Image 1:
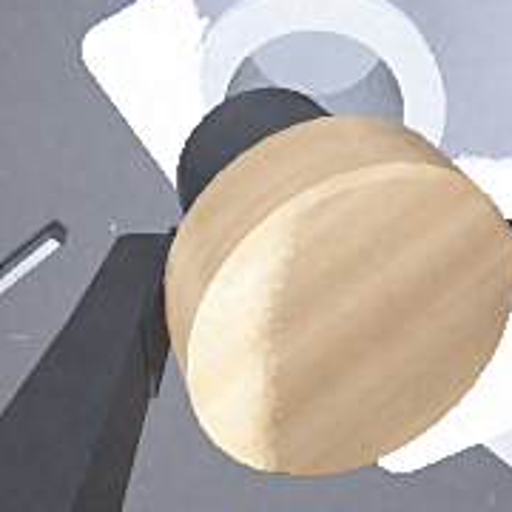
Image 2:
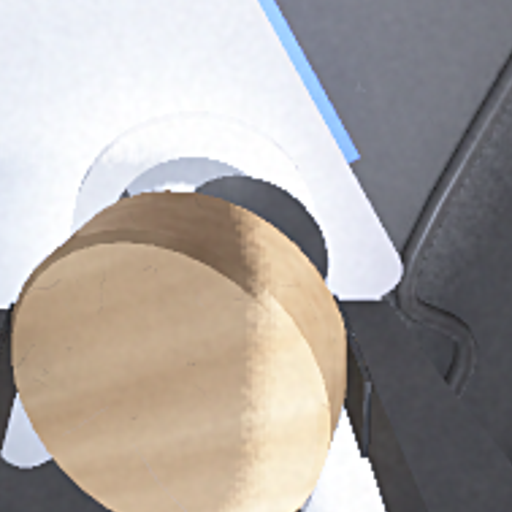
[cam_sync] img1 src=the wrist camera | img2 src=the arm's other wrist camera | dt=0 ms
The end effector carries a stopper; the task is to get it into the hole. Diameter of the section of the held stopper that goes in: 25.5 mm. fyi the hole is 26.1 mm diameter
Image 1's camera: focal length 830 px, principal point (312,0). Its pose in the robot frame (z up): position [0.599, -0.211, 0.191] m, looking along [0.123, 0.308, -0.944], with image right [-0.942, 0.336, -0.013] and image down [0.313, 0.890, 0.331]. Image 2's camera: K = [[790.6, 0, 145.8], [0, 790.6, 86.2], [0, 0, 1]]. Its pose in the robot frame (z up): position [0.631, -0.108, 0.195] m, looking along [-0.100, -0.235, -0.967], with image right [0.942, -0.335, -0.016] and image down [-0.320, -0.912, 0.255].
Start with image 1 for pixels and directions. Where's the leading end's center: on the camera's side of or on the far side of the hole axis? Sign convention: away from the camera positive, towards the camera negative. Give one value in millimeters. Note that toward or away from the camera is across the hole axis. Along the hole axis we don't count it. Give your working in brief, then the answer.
Image 1: leading end at (259,165), hole at (313,113)
Image 2: leading end at (247,251), hole at (193,236)
Let g be the gap along the axis, d the offset away from image 1's camera, and s the offset to the right in image 1
s ≈ -6.9 mm
In image 1 it looks 7.1 mm out along the axis: 0.46 g + 0.89 d + 0.06 s = 7.1
In image 2 it looks 2.7 mm out along the axis: 0.43 g - 0.89 d - 0.17 s = 2.7
Solving: g = 10.2 mm, d = 3.2 mm
Final answer: +3.2
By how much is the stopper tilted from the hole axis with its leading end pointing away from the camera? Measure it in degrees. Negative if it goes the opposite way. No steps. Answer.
+3
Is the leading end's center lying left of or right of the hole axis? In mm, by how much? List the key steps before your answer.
Leading end at (259,165), hole at (313,113)
Gap along the axis ≈ 10.1 mm
Pushed straight in, it lands at (264,129)
Its miss has a component of 47.4 px left
Scale that way ≈ 6.91 px/mm
Offset = 47.4 / 6.91 = 6.9 mm
Final answer: Left, 6.9 mm
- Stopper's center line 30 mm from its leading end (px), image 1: (351,305)
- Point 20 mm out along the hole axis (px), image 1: (311,189)
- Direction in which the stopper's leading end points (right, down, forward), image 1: [-0.37, -0.30, 0.88]
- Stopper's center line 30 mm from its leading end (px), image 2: (168,372)
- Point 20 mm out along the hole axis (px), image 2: (199,304)
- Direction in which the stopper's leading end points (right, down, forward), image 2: [0.39, -0.24, 0.89]
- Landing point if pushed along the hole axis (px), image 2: (240,221)
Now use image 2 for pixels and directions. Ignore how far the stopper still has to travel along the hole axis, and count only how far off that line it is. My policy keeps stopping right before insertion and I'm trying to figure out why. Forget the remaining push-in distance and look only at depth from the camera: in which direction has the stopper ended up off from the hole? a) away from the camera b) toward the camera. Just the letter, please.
b
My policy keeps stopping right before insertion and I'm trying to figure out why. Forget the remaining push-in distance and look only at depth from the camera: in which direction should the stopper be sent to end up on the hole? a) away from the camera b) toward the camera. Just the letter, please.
a
